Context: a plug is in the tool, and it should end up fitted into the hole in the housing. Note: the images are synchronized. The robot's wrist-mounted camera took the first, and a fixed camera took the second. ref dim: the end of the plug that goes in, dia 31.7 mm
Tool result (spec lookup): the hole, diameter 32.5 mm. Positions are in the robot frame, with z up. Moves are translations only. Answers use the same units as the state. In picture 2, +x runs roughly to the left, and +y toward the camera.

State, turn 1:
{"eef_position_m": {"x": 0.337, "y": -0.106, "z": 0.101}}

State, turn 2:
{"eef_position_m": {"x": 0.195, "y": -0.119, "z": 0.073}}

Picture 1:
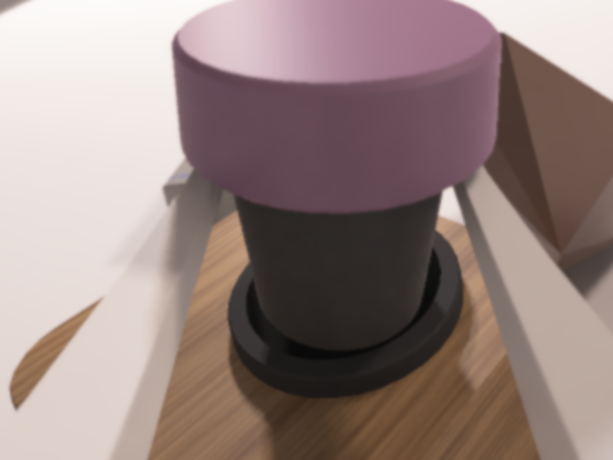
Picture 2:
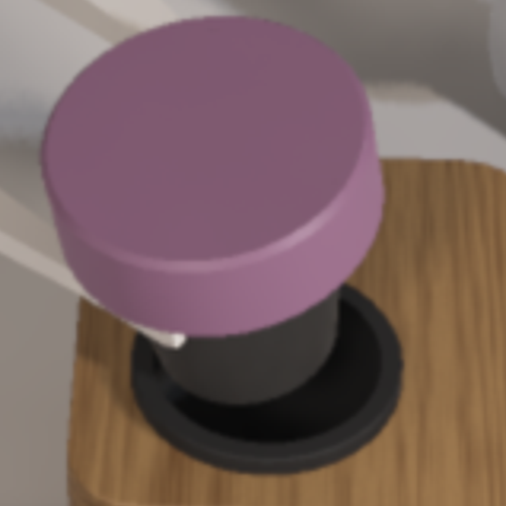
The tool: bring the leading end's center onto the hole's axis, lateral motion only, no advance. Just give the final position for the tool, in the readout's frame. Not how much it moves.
{"x": 0.192, "y": -0.116, "z": 0.073}
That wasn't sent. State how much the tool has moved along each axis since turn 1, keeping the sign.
{"x": -0.142, "y": -0.013, "z": -0.028}
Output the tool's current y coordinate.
-0.119 m
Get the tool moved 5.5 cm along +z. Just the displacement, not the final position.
{"x": 0.000, "y": 0.000, "z": 0.055}
